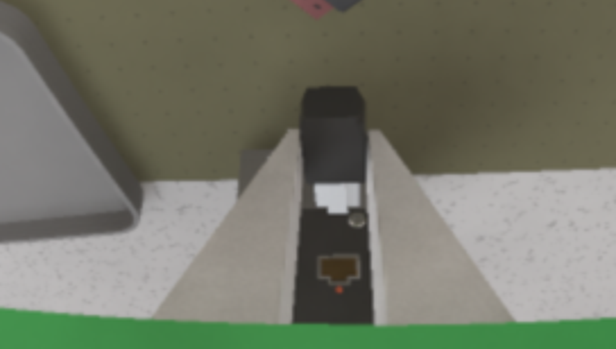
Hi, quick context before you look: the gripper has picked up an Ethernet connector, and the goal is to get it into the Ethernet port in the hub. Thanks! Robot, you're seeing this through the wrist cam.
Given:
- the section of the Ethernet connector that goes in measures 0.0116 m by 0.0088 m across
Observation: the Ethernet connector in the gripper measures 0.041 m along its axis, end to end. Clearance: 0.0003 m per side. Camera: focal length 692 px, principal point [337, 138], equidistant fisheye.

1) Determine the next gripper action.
Tilt the Ethernet connector's back end 2° away from the camera, pivoting on its leading end. Shift the Ethernet connector 1.3 mm away from the camera. Then slide it straight in.
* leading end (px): [338, 196]
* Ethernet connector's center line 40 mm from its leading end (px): [331, 104]
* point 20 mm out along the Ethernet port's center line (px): [338, 235]
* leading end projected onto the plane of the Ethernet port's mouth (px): [339, 270]
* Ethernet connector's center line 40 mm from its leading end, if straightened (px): [336, 99]
